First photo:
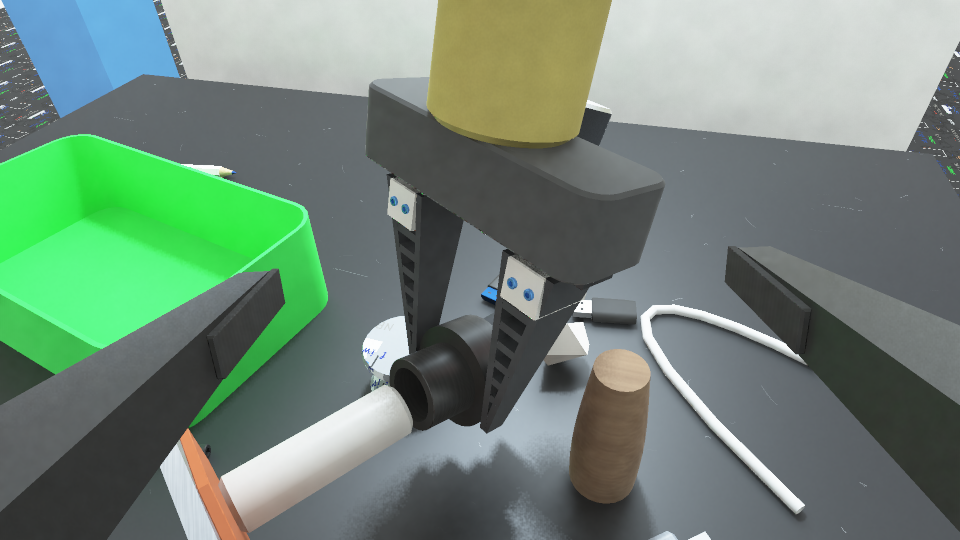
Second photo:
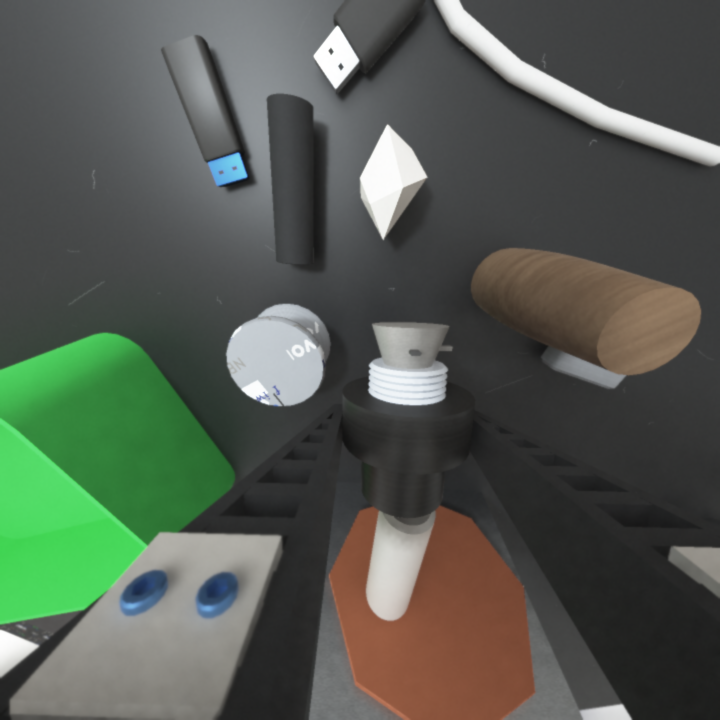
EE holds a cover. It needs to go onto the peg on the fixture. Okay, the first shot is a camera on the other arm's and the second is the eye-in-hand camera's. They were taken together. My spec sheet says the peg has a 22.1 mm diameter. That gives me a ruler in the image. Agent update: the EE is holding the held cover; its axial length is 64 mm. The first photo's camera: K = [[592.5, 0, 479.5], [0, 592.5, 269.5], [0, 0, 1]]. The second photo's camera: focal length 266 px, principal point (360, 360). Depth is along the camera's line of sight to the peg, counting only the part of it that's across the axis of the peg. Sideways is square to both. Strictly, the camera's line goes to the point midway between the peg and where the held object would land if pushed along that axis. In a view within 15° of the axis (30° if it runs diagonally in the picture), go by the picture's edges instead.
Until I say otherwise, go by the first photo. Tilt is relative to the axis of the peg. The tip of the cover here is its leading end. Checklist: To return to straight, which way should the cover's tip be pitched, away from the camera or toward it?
The tip should be pitched 13° away from the camera.

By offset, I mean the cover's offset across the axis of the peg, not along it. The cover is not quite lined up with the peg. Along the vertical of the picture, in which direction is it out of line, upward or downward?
Upward

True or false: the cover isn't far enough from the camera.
False

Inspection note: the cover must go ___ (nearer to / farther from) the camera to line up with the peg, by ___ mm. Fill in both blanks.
Nearer to, 4 mm

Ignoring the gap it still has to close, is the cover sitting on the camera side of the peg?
No

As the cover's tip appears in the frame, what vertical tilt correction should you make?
Tip tilted down

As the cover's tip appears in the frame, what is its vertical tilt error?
Tip tilted up
